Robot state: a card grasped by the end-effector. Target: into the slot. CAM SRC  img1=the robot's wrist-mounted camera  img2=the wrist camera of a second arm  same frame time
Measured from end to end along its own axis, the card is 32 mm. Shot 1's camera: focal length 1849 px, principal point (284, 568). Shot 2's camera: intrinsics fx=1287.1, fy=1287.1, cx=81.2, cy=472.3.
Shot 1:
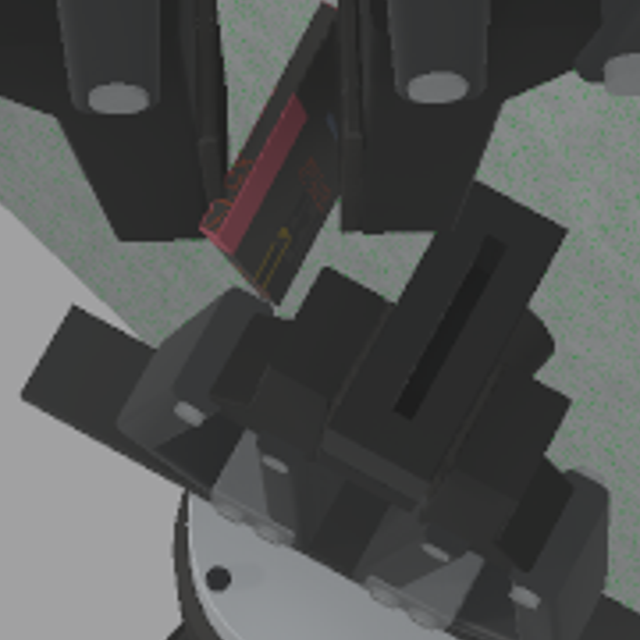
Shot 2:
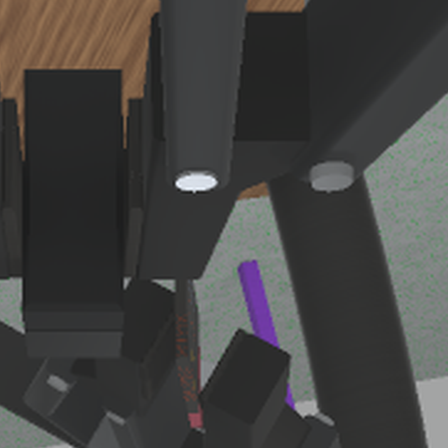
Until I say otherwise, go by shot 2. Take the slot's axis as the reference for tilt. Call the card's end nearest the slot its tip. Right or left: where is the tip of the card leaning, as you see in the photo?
left

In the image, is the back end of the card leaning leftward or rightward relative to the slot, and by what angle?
Rightward, 10°

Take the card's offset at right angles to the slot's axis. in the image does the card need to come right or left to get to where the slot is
left

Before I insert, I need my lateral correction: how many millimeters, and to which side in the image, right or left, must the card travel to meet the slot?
18.3 mm, left

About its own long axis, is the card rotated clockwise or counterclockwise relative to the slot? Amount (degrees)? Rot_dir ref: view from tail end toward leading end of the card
1° clockwise

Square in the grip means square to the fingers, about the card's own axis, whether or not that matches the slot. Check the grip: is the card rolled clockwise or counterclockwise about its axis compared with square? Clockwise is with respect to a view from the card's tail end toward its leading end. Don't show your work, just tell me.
Clockwise

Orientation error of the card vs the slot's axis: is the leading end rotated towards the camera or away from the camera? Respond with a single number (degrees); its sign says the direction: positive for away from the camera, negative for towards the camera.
+8

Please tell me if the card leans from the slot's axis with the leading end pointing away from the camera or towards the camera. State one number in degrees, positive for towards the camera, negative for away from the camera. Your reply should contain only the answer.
-8
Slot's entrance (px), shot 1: (449, 326)
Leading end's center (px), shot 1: (323, 207)
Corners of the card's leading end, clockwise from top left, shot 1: (367, 106), (383, 114), (279, 307), (263, 299)
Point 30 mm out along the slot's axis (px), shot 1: (486, 252)
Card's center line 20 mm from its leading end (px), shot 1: (291, 155)
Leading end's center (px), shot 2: (180, 294)
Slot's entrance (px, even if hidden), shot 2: (74, 247)
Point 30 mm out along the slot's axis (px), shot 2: (75, 307)
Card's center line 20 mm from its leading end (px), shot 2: (190, 344)
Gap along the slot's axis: 20.0 mm
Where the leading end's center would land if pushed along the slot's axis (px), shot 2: (190, 253)
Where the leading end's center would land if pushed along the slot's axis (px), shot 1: (313, 260)

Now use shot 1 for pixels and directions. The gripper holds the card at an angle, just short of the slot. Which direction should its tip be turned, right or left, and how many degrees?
Left, 11 degrees

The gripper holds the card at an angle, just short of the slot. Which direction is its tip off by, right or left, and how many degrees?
Right, 11 degrees
